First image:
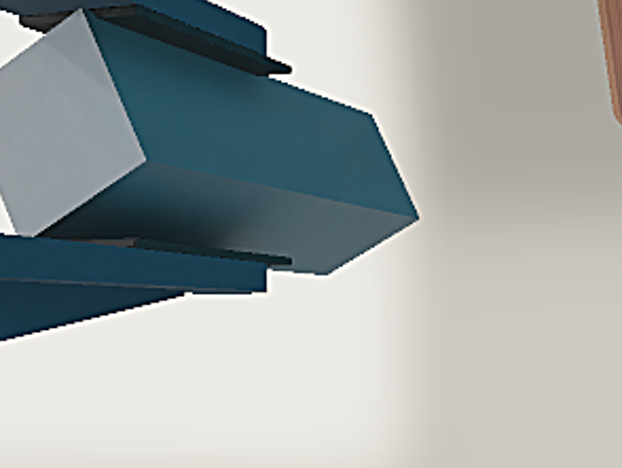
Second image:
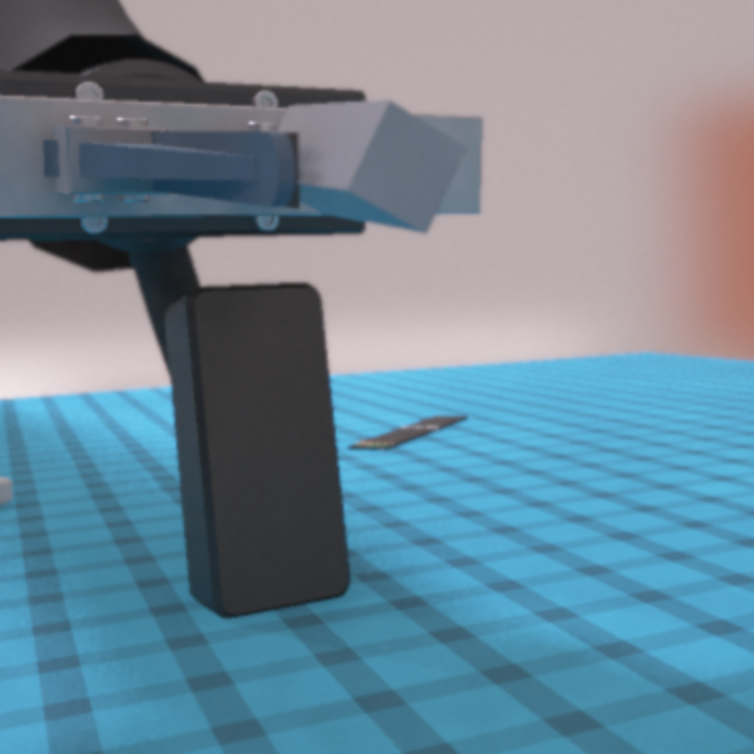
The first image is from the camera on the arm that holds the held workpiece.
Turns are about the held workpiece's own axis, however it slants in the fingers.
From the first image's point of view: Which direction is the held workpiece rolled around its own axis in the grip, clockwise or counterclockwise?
counterclockwise
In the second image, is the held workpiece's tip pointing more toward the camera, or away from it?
toward
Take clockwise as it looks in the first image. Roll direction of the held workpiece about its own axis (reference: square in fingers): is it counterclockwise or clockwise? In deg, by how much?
counterclockwise, 27°
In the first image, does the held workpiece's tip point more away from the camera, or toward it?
away
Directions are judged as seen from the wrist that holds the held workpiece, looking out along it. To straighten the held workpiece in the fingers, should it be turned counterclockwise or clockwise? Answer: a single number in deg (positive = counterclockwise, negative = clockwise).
-27
